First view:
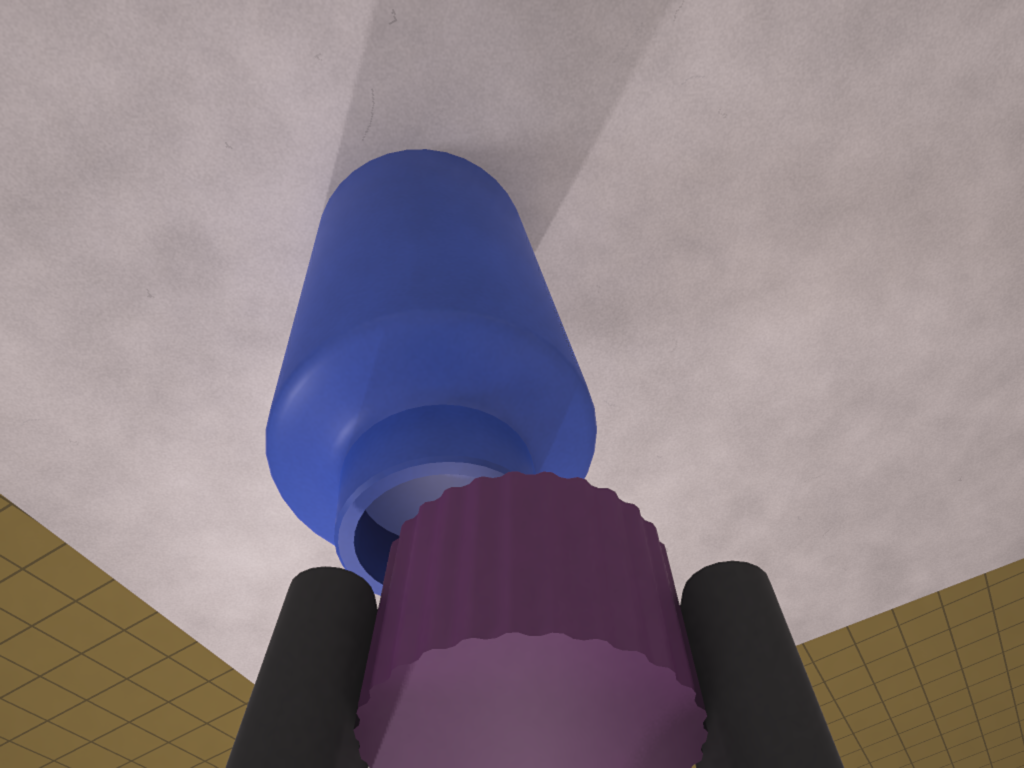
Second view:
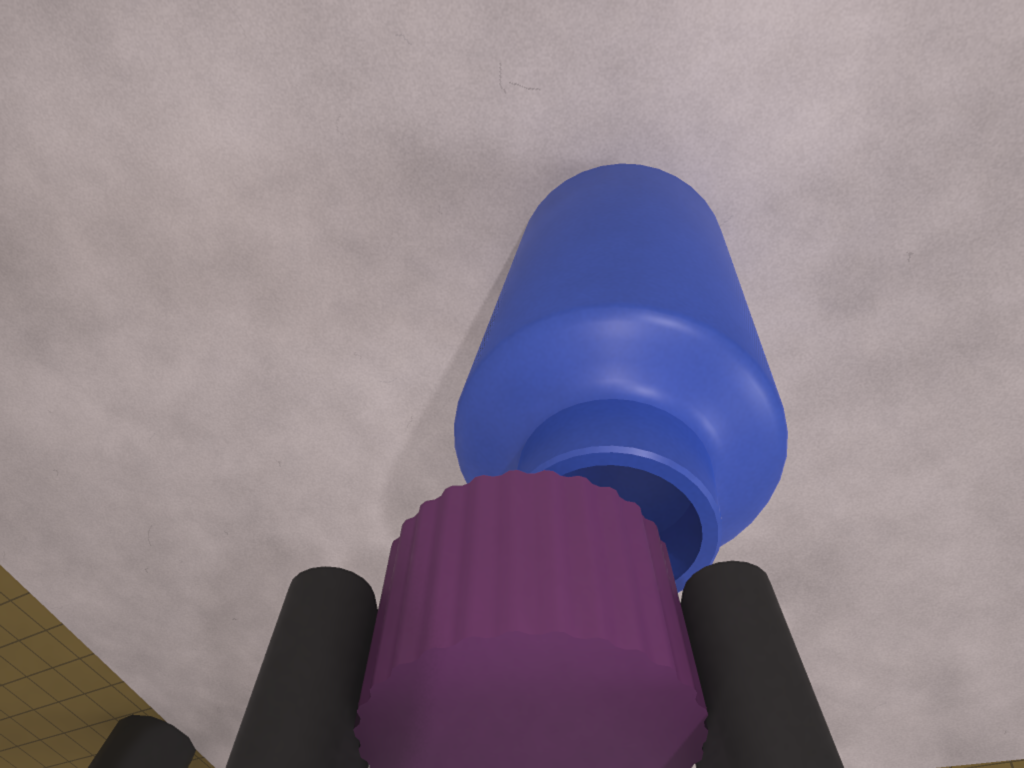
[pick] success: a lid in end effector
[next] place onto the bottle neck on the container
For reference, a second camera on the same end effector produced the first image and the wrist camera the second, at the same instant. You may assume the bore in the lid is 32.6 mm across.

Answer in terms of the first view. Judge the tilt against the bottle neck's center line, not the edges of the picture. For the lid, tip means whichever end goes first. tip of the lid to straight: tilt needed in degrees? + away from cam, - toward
-2°
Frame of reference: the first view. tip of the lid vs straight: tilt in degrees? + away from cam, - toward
+2°
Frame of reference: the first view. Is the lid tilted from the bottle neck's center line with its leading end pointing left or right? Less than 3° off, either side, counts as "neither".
Right
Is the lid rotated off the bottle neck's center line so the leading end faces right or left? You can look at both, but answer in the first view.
Right
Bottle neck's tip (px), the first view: [442, 540]
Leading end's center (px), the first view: [527, 578]
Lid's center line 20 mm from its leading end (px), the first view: [530, 717]
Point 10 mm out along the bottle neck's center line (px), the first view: [446, 595]
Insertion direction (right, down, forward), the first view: [-0.13, -0.56, 0.82]
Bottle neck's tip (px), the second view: [612, 534]
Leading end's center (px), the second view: [528, 577]
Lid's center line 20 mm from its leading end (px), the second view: [530, 716]
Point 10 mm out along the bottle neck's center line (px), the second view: [610, 587]
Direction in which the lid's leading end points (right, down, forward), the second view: [0.01, -0.54, 0.84]
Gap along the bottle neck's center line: 9.3 mm
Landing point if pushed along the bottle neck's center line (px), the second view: [535, 530]
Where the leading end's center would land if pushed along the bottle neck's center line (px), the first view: [518, 529]
